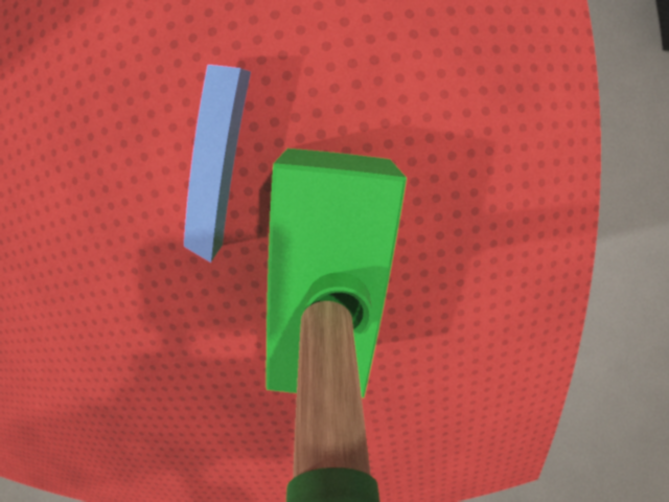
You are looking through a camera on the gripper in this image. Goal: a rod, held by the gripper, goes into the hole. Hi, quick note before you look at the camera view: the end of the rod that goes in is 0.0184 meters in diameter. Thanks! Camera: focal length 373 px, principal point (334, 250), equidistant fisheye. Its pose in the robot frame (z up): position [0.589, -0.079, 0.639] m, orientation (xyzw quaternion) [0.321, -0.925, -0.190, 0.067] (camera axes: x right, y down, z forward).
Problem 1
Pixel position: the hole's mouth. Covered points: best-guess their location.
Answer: (338, 316)

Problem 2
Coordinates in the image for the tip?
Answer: (326, 322)

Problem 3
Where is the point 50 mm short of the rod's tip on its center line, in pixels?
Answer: (330, 437)

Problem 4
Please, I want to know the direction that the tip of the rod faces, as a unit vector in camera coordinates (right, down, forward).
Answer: [-0.04, -0.45, 0.89]

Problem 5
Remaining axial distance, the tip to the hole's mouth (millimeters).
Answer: 3.1 mm

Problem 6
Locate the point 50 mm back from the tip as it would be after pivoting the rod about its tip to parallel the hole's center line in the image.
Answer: (323, 430)

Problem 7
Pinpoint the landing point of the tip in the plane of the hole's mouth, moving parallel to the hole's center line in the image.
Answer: (326, 317)

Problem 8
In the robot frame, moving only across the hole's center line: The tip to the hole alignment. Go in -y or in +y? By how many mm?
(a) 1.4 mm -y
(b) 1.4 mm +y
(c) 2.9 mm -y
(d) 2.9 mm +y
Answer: c

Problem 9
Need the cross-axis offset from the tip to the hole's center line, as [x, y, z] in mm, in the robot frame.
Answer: [-3.2, -2.9, 0.0]

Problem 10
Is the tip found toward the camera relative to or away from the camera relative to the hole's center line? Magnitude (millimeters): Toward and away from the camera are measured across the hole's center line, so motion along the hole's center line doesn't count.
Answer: Away, 0.3 mm

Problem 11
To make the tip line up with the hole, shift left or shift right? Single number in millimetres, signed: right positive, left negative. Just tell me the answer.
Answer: 4.3

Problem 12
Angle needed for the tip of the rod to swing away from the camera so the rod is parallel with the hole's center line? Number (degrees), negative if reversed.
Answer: 3

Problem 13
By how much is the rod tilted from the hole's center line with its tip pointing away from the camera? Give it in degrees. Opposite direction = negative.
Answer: -3

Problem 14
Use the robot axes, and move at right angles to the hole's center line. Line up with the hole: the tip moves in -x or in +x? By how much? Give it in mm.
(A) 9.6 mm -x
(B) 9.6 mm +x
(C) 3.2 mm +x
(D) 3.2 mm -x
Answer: D

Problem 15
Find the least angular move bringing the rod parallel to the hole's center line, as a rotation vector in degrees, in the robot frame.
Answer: [1, 4, 0]

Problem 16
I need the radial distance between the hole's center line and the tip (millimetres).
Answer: 4.3 mm
